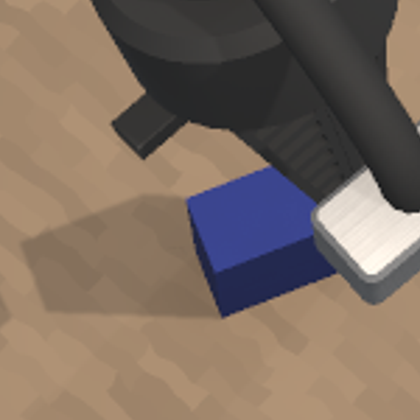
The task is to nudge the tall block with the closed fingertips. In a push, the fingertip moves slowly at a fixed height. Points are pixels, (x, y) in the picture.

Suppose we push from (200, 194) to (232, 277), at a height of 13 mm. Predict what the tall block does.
It slides, and turns counterclockwise by about 40° (seen from above).
